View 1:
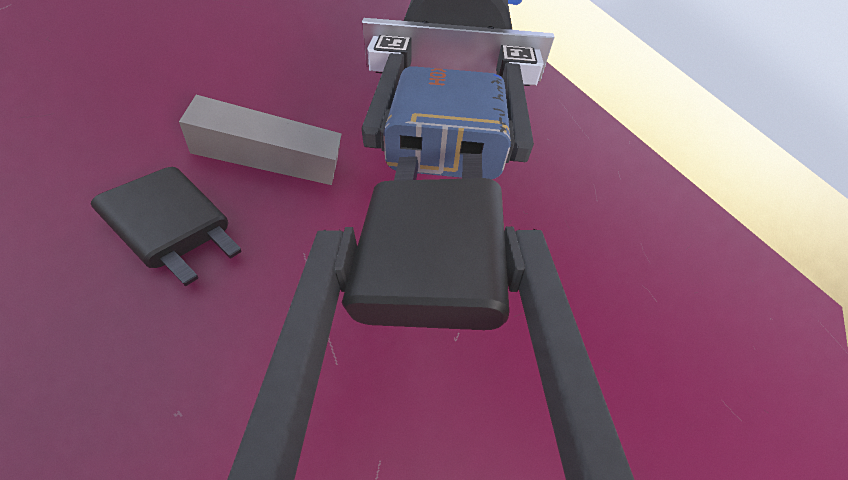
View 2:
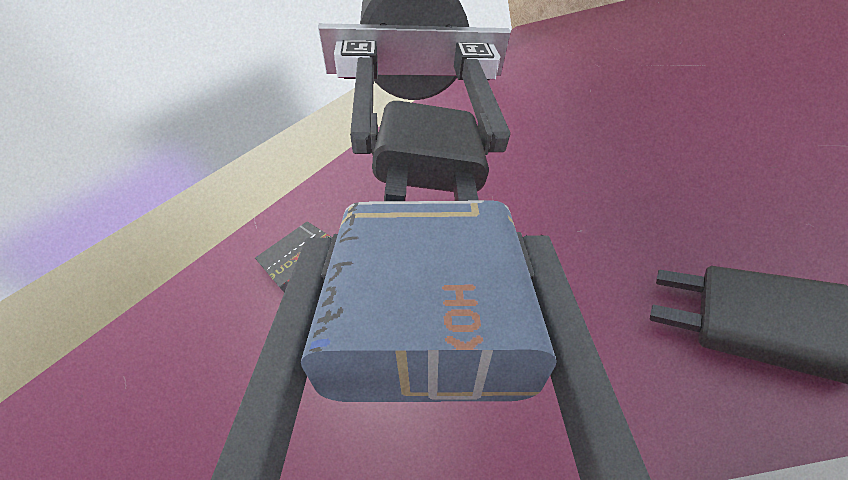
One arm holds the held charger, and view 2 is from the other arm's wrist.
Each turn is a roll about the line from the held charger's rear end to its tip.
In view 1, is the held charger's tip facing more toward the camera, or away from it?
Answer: away
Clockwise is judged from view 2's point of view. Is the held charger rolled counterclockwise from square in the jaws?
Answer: no
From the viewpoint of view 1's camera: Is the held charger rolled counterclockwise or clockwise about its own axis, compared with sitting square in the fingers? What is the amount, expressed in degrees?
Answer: counterclockwise, 6.5°
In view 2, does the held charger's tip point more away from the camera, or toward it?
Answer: toward
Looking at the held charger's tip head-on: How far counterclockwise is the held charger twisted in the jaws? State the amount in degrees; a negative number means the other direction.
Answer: -6.5
